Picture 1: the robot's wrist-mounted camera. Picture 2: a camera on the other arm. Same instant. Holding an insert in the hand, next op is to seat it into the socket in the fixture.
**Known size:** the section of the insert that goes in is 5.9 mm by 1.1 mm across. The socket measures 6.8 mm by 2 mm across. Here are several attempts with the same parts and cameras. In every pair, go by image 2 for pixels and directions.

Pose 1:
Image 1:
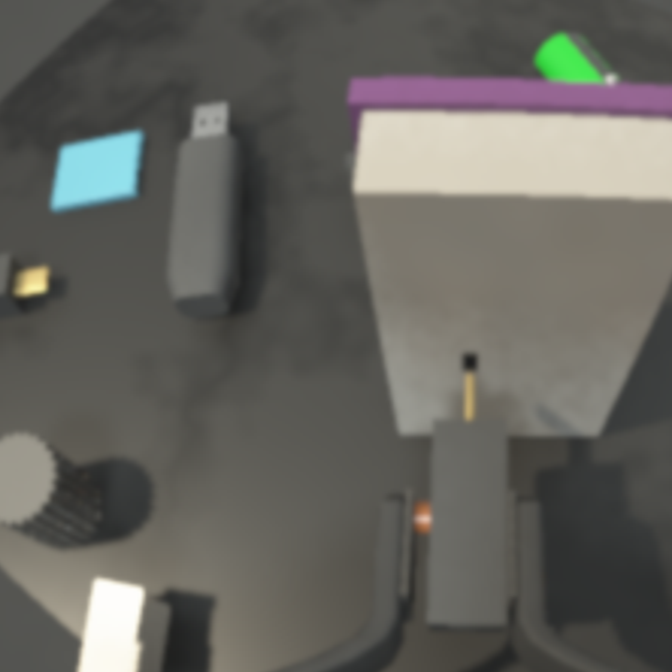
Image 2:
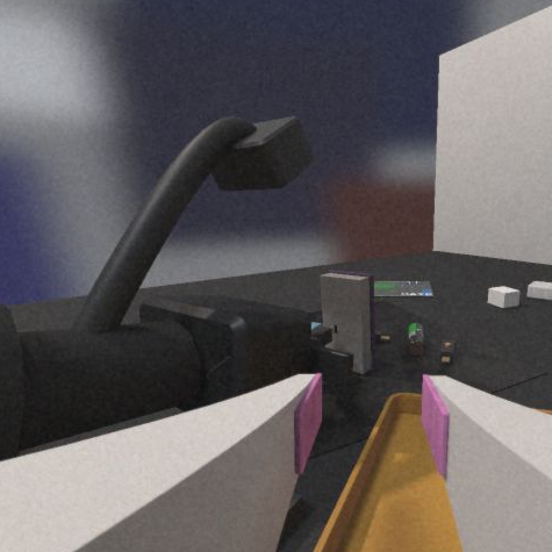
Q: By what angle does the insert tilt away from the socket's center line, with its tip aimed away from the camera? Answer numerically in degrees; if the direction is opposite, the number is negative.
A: 0
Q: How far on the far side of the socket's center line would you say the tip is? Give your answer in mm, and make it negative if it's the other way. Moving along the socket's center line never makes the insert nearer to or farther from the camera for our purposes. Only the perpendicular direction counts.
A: 0.0
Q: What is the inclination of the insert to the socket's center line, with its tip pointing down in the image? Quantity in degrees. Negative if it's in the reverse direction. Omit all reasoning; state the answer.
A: 0
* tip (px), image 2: [333, 330]

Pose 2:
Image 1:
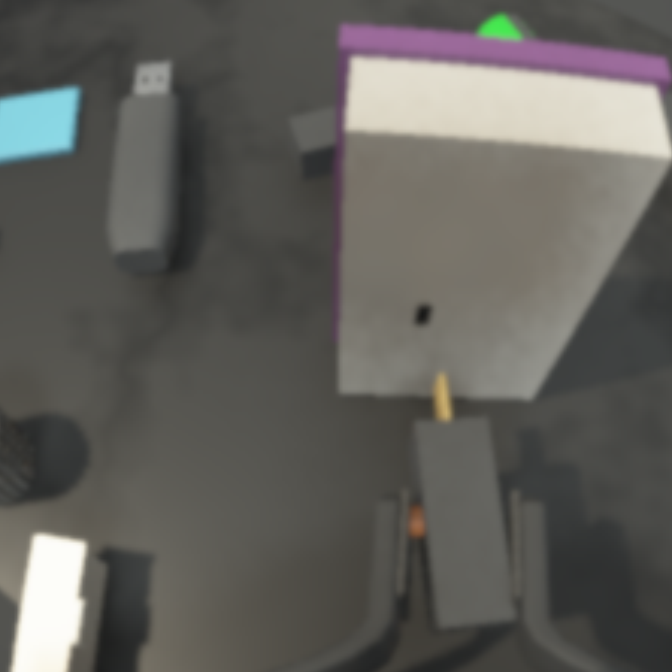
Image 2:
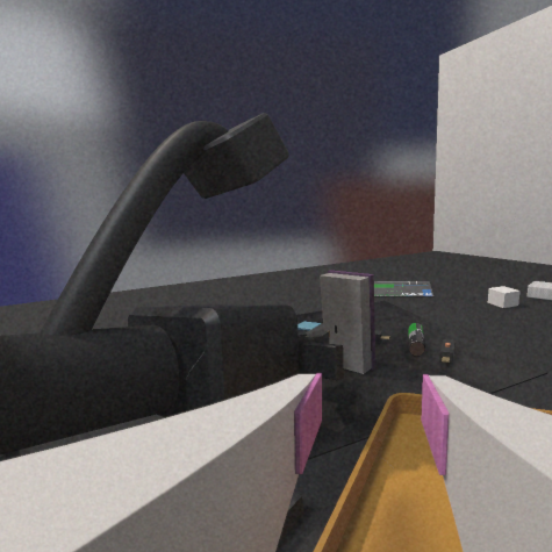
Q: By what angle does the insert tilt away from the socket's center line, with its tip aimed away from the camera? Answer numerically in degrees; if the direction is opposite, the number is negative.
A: 5
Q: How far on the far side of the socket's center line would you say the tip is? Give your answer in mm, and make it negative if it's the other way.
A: -2.1
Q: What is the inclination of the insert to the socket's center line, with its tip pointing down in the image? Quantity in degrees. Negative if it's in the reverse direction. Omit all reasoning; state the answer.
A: -3
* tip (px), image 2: [329, 334]

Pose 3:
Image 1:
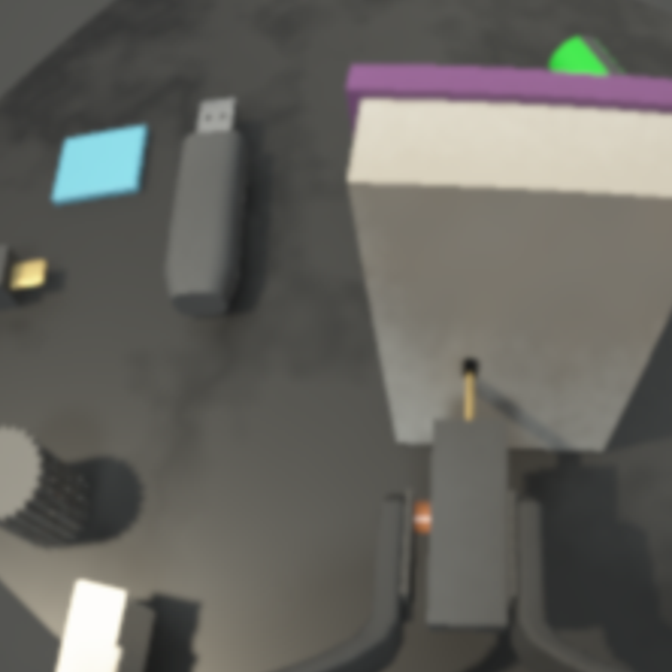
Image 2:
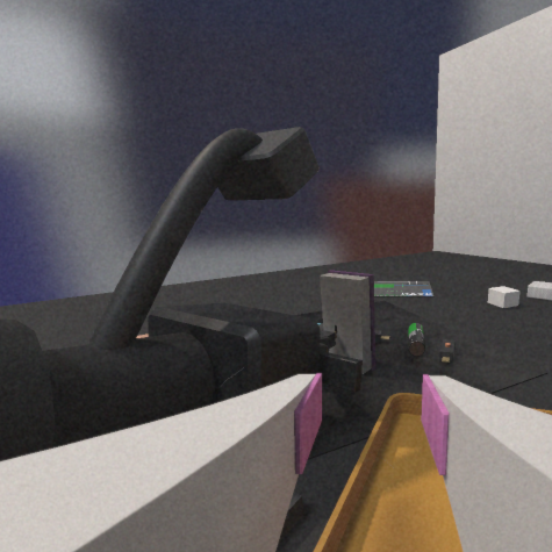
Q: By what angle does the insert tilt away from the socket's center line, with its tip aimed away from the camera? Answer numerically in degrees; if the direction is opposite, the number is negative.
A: 1
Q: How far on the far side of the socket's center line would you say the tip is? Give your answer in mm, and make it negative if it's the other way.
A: 2.0
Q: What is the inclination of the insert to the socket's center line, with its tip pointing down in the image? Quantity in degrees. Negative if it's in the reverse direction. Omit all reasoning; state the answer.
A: -2
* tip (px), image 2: [336, 334]

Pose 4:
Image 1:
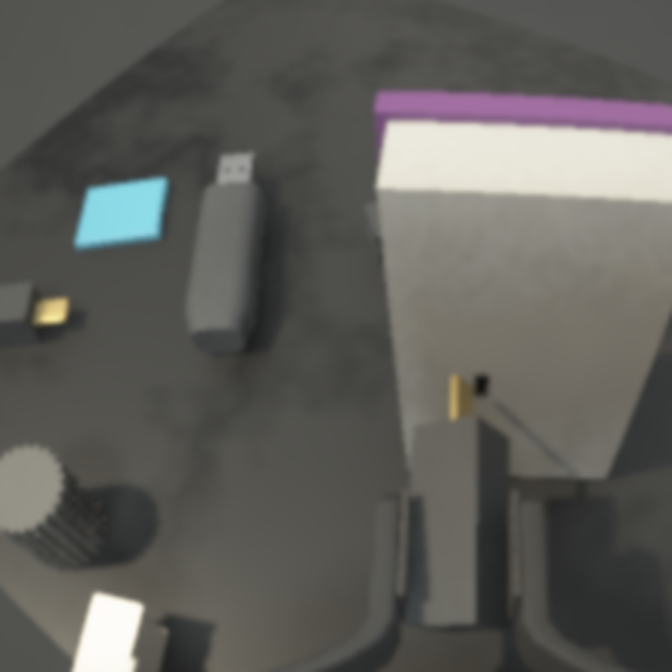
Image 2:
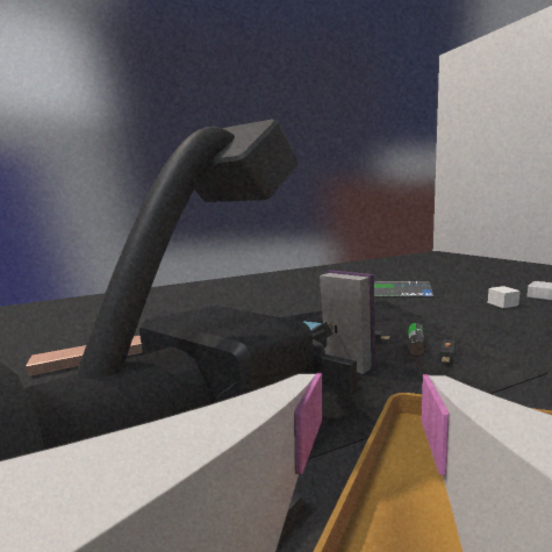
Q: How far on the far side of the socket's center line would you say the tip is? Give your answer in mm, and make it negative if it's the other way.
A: 0.9
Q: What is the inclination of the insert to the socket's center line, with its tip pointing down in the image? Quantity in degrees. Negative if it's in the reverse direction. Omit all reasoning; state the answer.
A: -8
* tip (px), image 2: [331, 325]
